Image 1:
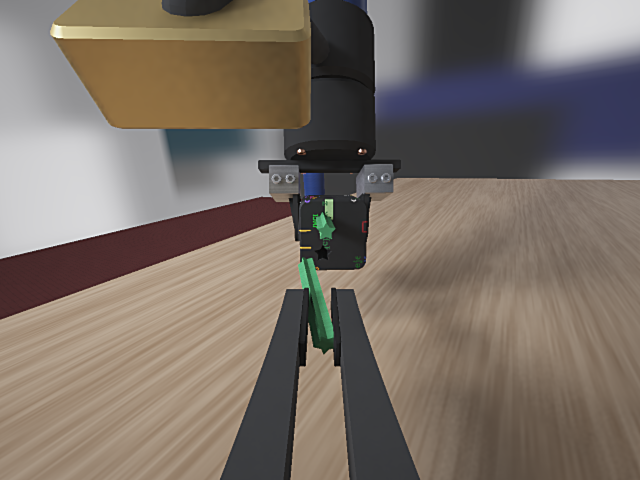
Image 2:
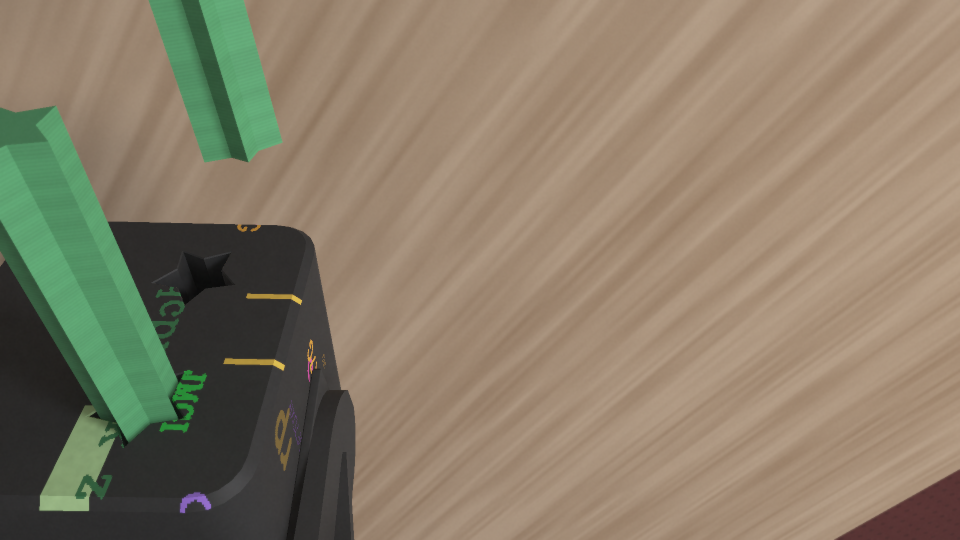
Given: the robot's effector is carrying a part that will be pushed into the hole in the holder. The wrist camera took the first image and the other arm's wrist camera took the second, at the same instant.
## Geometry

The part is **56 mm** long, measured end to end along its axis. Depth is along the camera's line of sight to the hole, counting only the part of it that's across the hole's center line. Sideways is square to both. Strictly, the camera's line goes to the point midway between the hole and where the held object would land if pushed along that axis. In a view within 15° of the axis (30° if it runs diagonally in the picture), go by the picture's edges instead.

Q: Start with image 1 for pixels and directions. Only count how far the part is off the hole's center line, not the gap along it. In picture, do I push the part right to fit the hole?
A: Yes

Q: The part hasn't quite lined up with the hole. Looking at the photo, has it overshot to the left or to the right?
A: It has overshot to the left.

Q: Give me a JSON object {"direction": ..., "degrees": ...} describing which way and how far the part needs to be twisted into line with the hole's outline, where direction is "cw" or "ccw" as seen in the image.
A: {"direction": "cw", "degrees": 25.3}

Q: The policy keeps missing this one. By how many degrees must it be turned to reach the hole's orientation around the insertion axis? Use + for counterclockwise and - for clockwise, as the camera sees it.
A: -25.3°

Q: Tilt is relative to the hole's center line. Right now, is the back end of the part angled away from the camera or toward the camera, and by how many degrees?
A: Away from the camera, 10.1 degrees

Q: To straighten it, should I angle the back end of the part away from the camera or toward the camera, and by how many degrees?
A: Toward the camera, 10.1 degrees

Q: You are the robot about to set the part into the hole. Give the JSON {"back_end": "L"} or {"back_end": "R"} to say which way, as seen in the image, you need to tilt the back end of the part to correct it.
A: {"back_end": "L"}

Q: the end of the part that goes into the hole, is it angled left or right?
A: left

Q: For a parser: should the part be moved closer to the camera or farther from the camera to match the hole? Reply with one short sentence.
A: It should be moved farther from the camera.
